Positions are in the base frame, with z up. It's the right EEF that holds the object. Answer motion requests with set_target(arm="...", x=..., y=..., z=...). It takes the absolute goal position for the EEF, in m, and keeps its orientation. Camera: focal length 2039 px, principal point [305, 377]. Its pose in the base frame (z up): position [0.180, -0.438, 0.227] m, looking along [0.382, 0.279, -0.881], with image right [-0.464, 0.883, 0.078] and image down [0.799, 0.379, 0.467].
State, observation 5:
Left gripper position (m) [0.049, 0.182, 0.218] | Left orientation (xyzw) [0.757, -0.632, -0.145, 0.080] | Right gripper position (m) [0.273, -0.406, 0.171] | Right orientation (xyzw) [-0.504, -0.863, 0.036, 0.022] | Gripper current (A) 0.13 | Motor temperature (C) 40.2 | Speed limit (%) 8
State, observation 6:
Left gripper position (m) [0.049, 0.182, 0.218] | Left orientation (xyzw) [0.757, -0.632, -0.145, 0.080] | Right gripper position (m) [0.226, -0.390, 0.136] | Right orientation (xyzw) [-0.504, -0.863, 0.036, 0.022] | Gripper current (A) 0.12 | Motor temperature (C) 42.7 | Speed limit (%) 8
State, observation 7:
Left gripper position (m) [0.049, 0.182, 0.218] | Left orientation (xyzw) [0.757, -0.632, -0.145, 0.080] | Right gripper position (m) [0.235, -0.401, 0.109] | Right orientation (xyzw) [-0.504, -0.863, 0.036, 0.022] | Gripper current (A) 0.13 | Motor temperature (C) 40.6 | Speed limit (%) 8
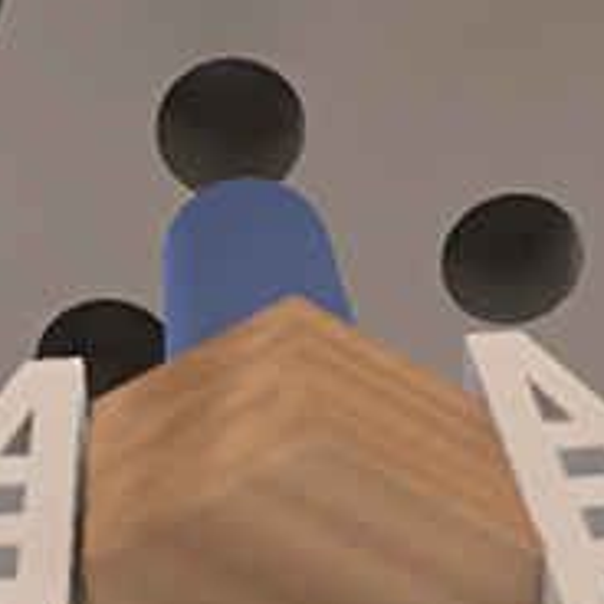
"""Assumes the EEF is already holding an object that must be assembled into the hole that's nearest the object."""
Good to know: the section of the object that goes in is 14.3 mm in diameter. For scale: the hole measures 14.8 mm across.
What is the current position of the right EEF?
[0.235, -0.401, 0.109]
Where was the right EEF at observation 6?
[0.226, -0.390, 0.136]
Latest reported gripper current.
0.13 A
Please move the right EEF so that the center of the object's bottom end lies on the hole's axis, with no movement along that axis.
set_target(arm="right", x=0.235, y=-0.401, z=0.109)
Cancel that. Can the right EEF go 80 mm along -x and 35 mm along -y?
set_target(arm="right", x=0.155, y=-0.436, z=0.109)
